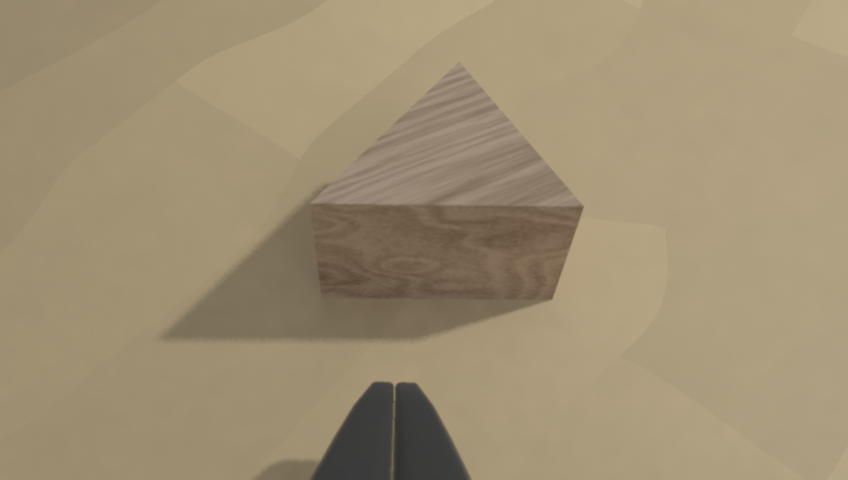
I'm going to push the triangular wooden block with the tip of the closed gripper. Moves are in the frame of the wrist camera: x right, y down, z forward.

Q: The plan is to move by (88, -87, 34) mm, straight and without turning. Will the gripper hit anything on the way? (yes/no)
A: yes

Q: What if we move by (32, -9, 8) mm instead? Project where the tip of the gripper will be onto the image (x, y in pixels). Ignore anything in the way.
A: (541, 350)

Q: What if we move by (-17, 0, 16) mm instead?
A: (322, 385)
